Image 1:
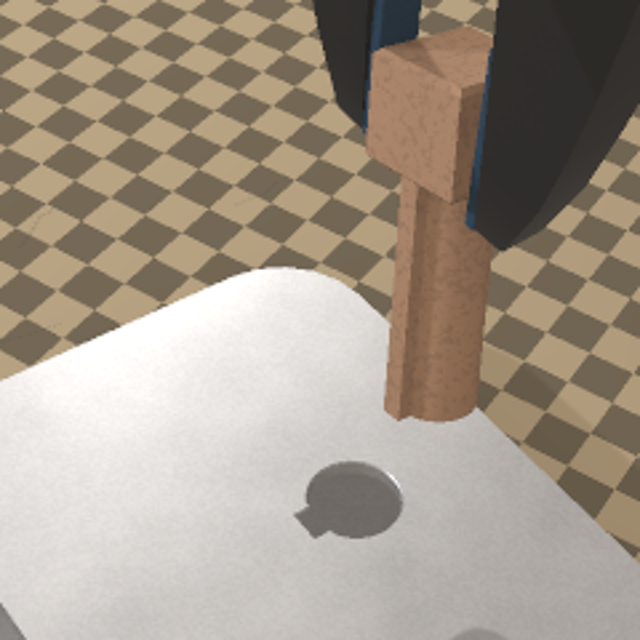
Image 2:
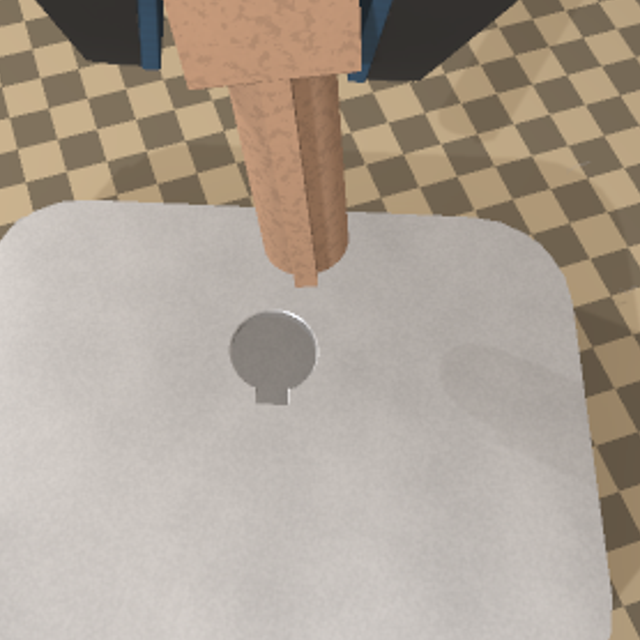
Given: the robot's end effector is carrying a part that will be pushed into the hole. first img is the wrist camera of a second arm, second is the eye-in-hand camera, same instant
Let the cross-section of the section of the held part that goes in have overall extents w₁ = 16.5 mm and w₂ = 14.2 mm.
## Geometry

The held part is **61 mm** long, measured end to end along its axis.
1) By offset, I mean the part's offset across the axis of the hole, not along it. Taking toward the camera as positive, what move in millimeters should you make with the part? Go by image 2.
12 mm
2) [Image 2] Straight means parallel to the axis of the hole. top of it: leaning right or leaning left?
left
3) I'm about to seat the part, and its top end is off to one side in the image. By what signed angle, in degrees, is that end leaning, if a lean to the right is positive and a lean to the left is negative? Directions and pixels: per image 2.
-11°
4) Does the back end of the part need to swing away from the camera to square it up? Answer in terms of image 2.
No
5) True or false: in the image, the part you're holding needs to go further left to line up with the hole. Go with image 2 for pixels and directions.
True
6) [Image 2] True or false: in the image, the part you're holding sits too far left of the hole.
False
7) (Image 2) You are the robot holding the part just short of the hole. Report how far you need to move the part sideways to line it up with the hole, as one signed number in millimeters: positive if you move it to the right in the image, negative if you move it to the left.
-2 mm
